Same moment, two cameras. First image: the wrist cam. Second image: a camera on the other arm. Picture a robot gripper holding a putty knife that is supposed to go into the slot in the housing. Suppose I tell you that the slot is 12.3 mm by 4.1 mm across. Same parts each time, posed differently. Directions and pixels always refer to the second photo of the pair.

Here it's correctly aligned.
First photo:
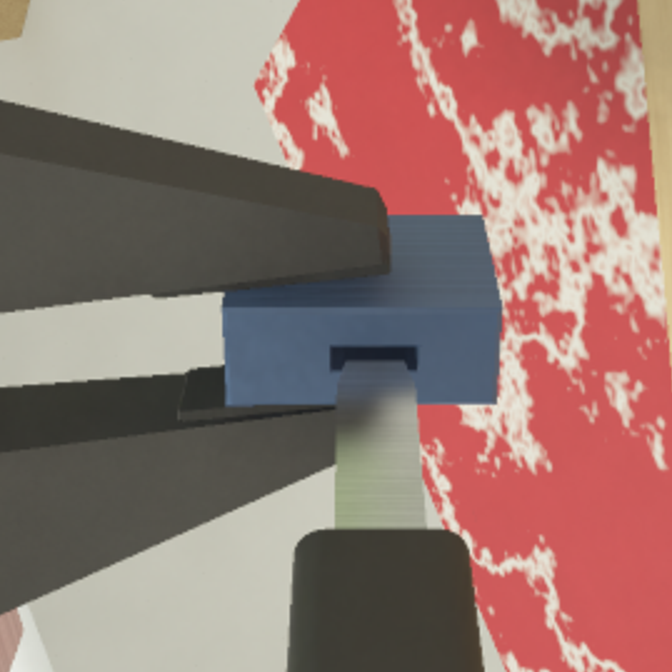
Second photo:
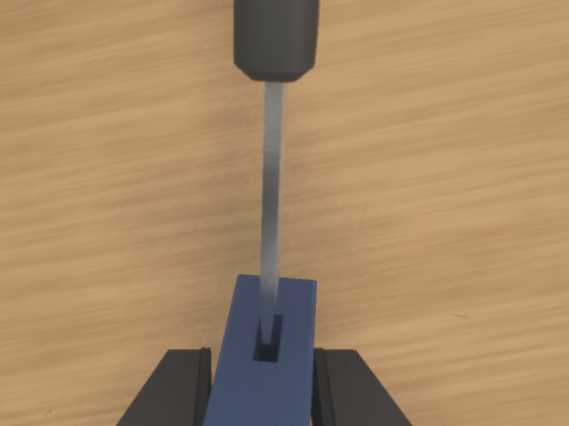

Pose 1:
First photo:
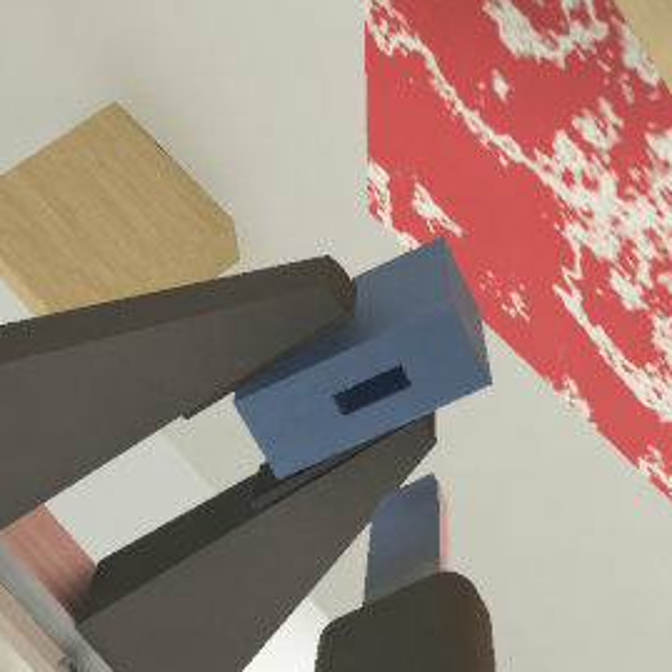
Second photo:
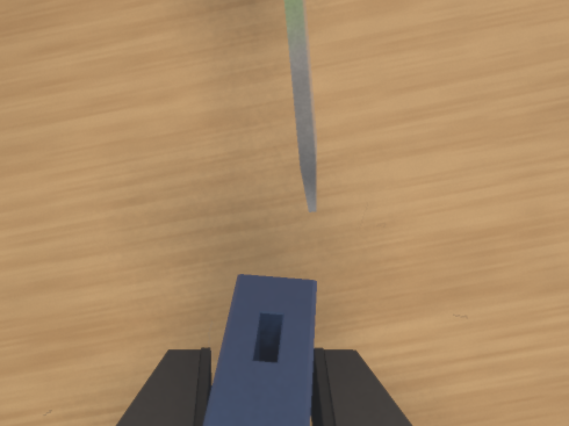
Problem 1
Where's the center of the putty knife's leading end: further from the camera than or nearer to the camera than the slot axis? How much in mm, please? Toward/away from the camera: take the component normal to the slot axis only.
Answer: further, 3.0 mm
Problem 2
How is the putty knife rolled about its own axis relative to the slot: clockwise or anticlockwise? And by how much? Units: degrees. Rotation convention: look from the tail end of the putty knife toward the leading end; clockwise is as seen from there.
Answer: anticlockwise, 1 degree
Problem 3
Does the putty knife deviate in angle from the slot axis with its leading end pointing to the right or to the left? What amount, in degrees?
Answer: right, 8 degrees

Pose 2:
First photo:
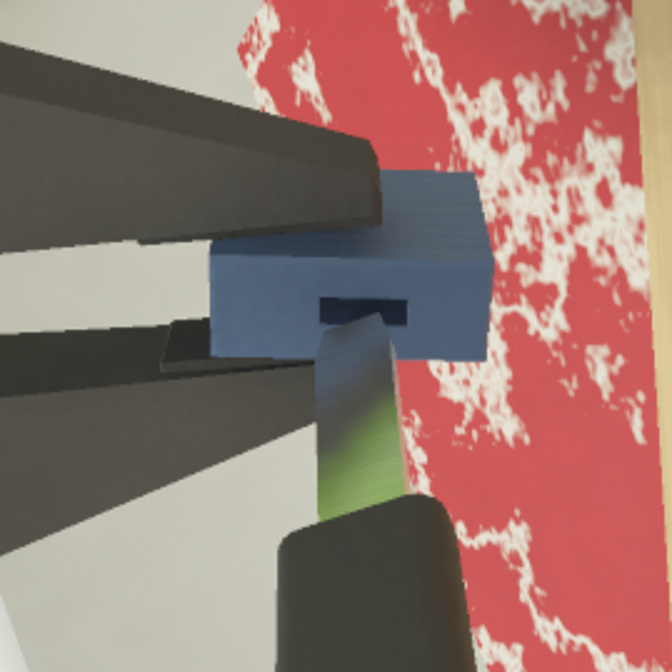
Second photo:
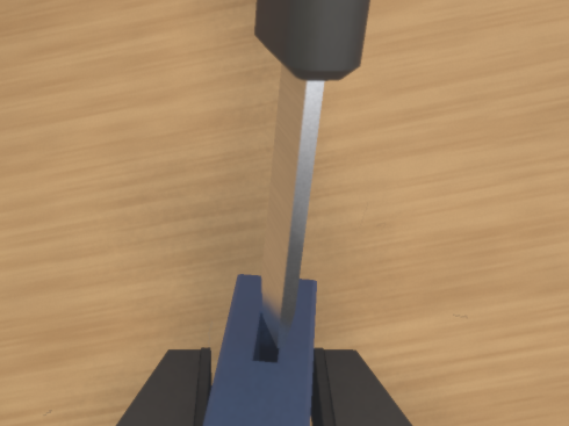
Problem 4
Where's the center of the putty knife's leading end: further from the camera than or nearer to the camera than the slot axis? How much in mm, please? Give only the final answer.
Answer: nearer, 1.5 mm
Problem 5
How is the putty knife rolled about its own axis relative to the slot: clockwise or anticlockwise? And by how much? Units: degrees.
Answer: anticlockwise, 22 degrees
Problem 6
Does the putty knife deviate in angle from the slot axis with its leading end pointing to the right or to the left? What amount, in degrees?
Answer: left, 3 degrees

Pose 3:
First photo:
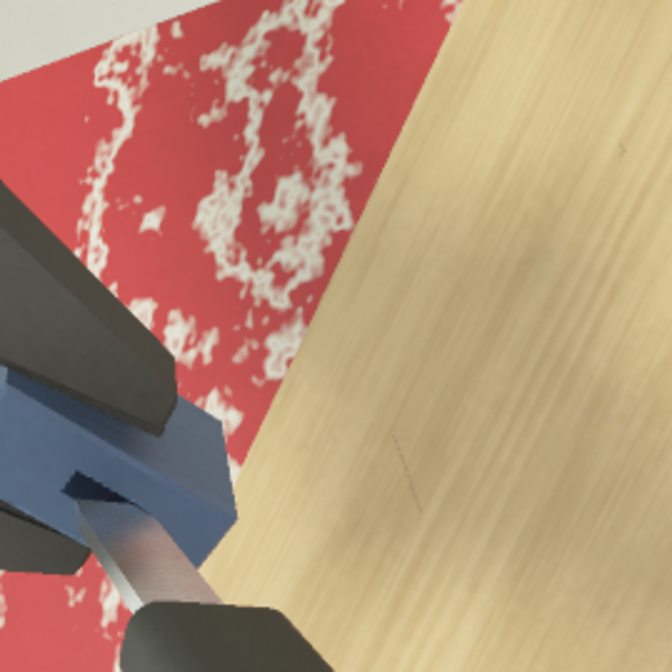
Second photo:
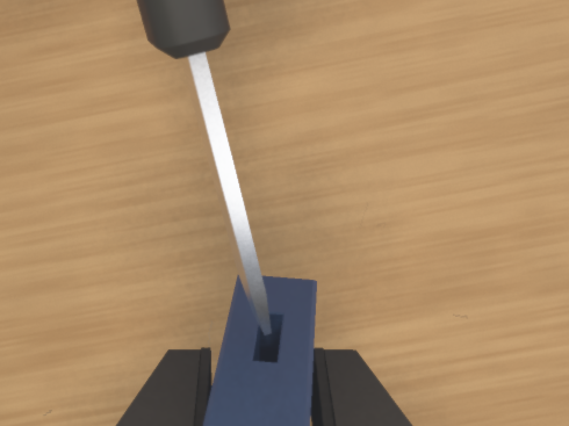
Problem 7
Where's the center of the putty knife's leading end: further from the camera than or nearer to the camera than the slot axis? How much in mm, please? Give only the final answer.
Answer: nearer, 1.0 mm
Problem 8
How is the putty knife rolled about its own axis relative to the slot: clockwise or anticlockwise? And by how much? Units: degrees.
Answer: anticlockwise, 22 degrees
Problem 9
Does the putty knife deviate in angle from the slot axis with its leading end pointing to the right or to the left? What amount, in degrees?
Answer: right, 14 degrees

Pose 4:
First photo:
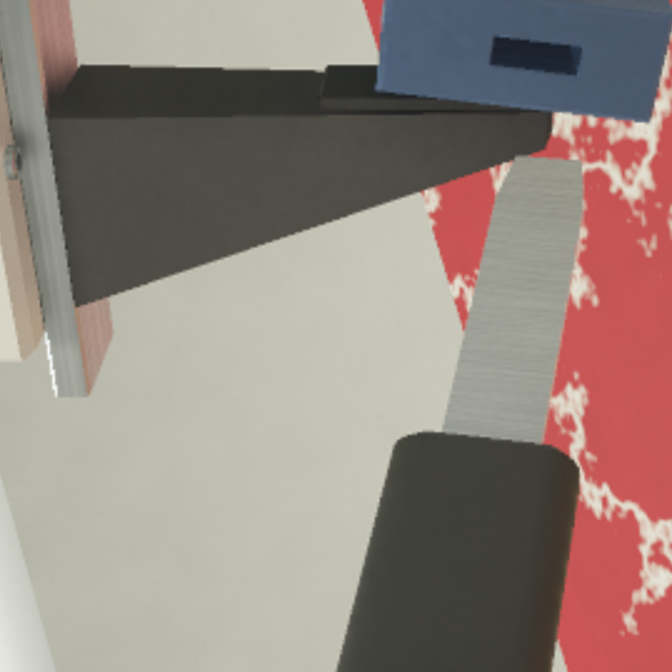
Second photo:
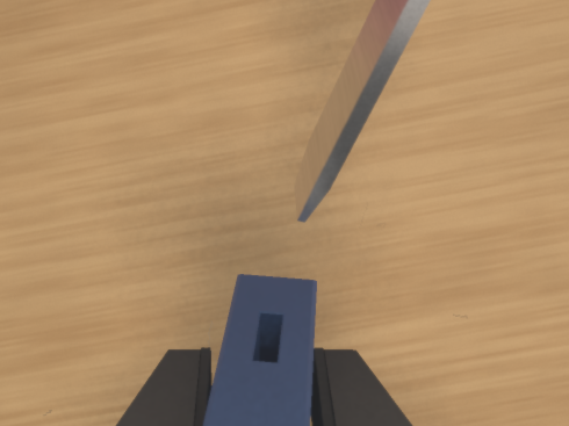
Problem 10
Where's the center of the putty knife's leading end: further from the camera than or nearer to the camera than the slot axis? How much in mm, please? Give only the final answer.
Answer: further, 0.3 mm
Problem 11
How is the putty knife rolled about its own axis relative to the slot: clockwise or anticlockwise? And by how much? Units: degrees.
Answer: anticlockwise, 9 degrees
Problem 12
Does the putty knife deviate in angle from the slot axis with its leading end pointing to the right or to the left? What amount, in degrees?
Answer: left, 18 degrees

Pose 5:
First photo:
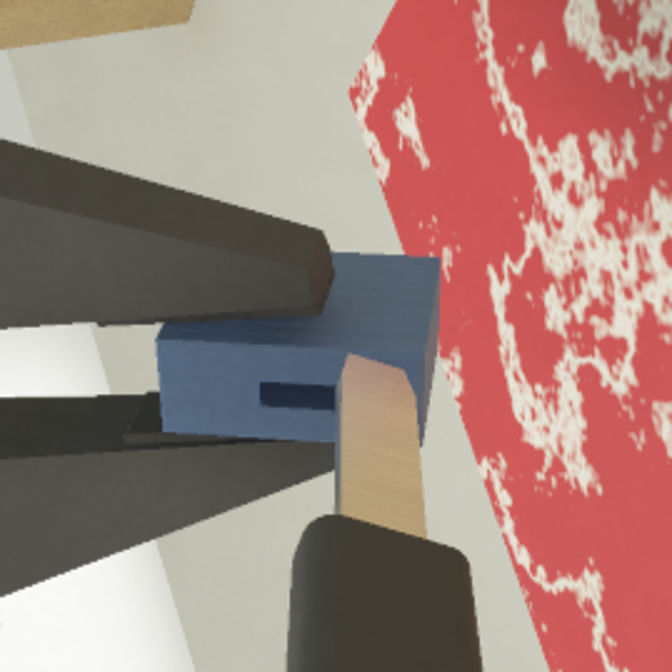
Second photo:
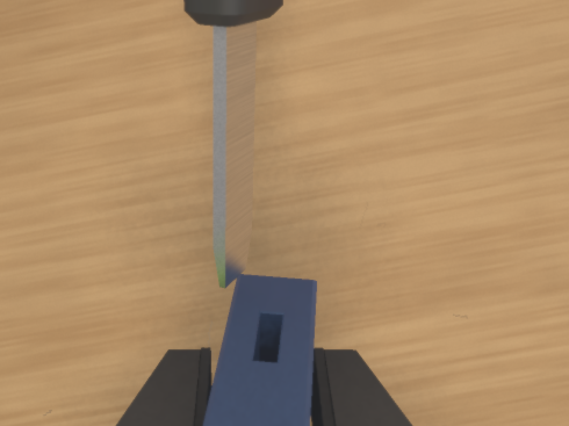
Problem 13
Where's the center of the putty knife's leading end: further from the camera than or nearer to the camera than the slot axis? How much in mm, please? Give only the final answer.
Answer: further, 11.9 mm
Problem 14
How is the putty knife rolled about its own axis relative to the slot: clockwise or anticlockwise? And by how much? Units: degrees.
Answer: clockwise, 19 degrees
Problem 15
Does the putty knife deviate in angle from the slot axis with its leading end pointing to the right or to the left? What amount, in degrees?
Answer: 0 degrees
